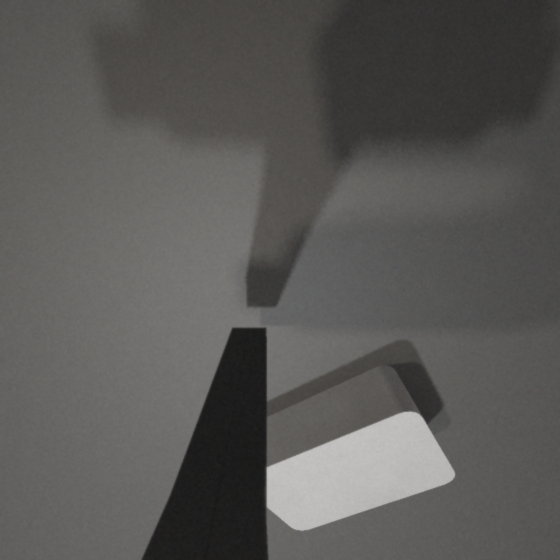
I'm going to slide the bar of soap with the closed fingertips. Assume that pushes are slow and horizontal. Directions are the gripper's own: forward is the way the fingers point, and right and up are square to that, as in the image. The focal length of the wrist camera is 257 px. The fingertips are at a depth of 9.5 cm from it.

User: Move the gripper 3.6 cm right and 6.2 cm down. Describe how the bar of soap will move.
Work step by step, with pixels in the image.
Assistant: The push goes from (250, 340) to (332, 448).
In the image, it goes mostly down.
The center of mass is at (341, 451). Projected to the push's height, it's at (343, 460).
The push's line passes through the center of mass.
Pushing down, through the center of mass, slides it with almost no turn.
Answer: It slides along with almost no turn.
